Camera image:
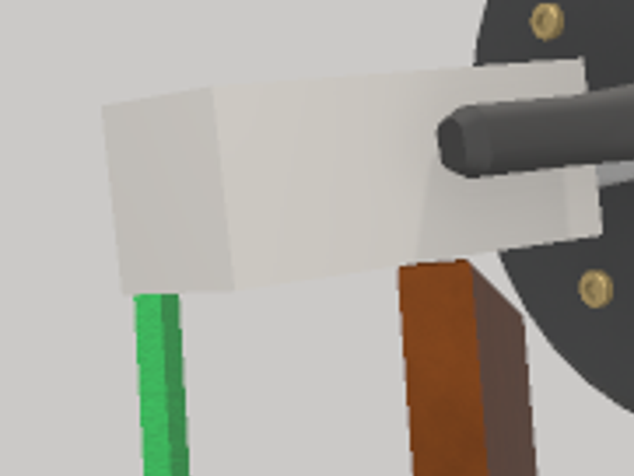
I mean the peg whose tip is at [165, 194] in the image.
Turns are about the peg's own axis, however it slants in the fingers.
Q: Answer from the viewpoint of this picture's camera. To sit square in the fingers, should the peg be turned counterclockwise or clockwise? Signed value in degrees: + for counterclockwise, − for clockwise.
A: 5

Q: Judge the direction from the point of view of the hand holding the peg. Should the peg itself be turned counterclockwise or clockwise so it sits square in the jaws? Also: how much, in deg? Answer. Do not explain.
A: Clockwise, 5°

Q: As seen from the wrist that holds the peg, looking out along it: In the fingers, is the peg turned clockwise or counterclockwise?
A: Counterclockwise
